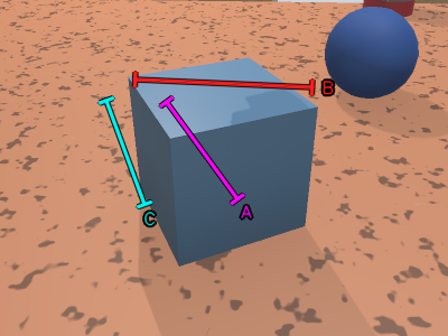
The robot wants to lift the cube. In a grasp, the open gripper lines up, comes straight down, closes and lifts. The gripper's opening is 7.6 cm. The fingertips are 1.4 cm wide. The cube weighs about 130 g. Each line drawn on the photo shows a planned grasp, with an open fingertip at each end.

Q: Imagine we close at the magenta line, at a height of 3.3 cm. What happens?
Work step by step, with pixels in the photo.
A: Open fingertips: (166, 101) and (237, 199)
Way in: clear.
The fingers overlap it by 1.9 cm from their tips.
Width at the pads: 5.2 cm
Once gripped, the pads press on it head-on.
Weight: about 130 g
Center of mass: (217, 152), 0.9 cm horizontally from the middle of where it's gripped
The pads can hold that.
Answer: It's held firmly, and lifts cleanly.
